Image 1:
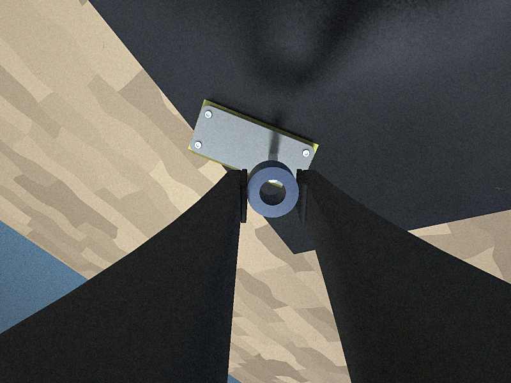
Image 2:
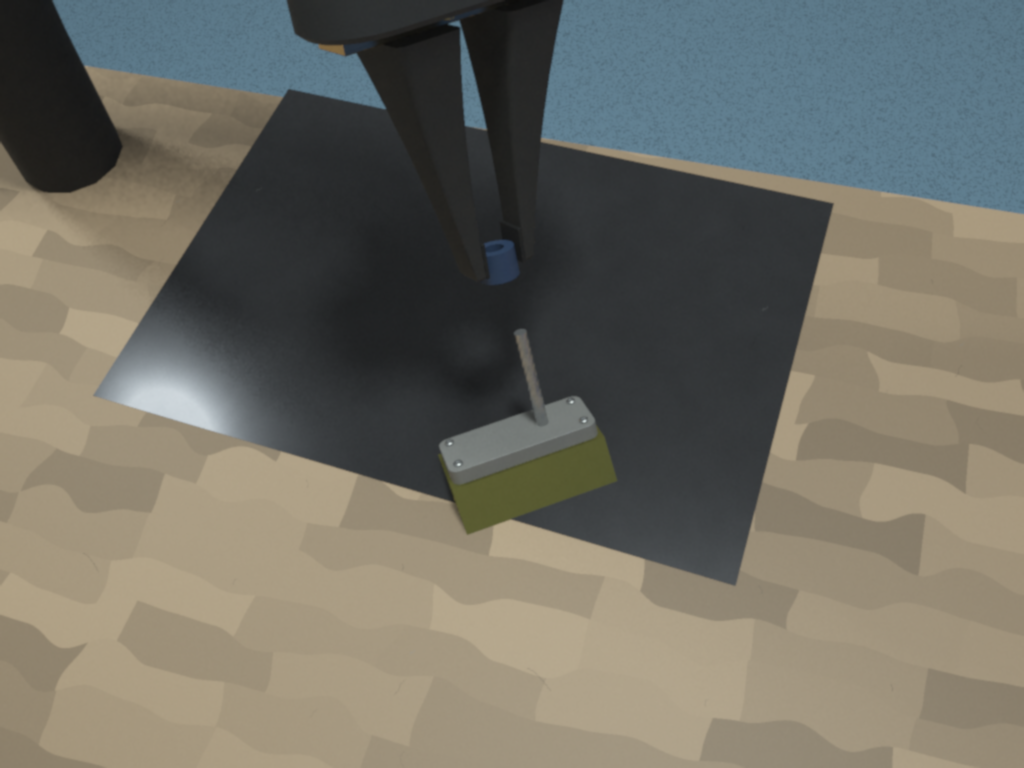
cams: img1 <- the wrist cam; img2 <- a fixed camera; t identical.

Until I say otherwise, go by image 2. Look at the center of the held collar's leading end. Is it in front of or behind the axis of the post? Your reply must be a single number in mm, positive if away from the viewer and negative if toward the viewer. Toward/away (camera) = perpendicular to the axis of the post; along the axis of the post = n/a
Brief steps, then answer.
Image 2: leading end at [499, 276], post at [520, 332]
Image 1: leading end at [270, 183], post at [272, 176]
Let g be the gap along the axis, d the offset away from image 2's camera, and s the offset to the right in image 2
s ≈ -3.0 mm
In image 2 it looks 27.7 mm out along the axis: 0.89 g + 0.46 d = 27.7
In image 1 it looks 2.7 mm out along the axis: 0.24 g - 0.83 d + 0.5 s = 2.7
Solving: g = 29.4 mm, d = 3.4 mm
Final answer: 3.4

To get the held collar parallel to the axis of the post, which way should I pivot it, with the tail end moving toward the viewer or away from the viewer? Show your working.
If it were straight, the held collar would be seen about 66° from end-on
It's seen about 68° from end-on
Its tail end leans 68 - 66 = 2° away from the viewer, so its leading end points toward the viewer
Final answer: toward
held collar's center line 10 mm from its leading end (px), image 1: [272, 189]
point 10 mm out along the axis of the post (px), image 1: [272, 181]
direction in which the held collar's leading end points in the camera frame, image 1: [0.00, -0.26, 0.96]
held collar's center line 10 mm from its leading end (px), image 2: [495, 257]
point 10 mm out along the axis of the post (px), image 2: [515, 314]
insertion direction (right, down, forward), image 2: [0.22, 0.84, 0.50]
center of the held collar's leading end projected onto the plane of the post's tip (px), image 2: [513, 330]
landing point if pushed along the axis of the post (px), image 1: [271, 167]

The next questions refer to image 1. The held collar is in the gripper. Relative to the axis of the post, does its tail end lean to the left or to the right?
right

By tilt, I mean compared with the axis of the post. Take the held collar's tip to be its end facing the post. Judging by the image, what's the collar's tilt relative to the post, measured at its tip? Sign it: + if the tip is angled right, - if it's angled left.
-3°
